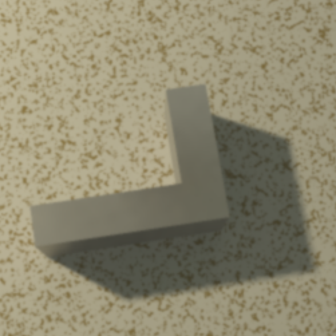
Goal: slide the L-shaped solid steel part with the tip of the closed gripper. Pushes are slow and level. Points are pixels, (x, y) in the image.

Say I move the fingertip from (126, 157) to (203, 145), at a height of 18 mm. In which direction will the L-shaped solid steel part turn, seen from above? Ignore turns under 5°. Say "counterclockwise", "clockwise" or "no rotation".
clockwise
